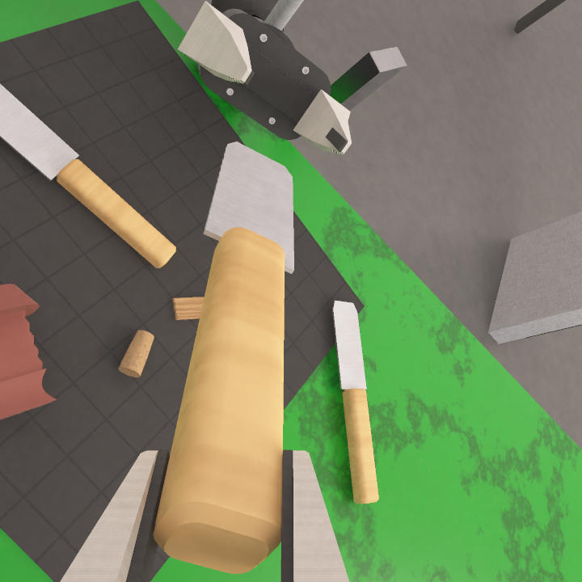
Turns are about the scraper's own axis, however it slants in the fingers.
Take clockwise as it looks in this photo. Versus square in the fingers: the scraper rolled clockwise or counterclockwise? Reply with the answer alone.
Clockwise
